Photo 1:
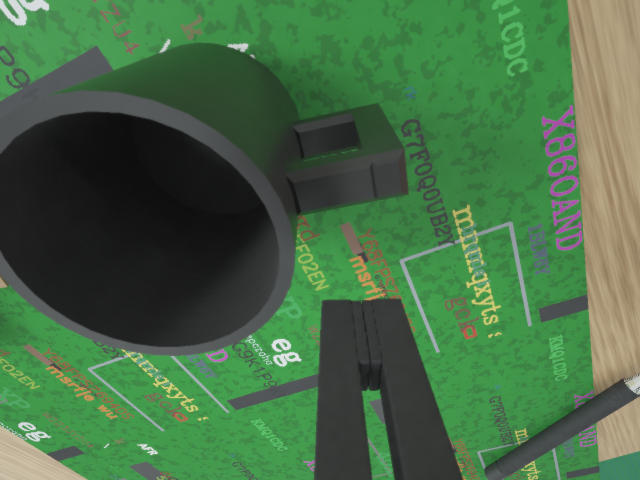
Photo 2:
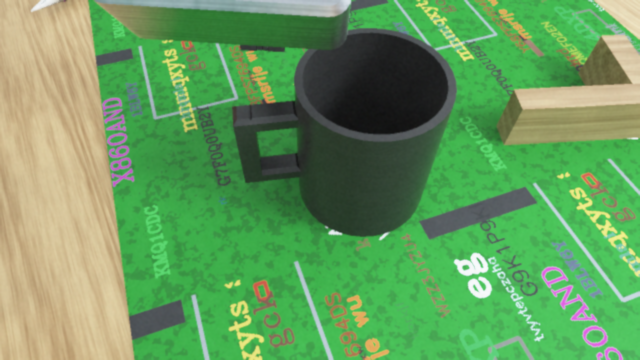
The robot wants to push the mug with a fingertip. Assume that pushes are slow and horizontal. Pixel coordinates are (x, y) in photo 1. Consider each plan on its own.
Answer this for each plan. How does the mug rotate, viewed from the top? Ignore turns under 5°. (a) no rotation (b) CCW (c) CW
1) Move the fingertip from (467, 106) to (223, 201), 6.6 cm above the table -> a
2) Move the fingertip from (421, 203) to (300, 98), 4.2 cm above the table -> b
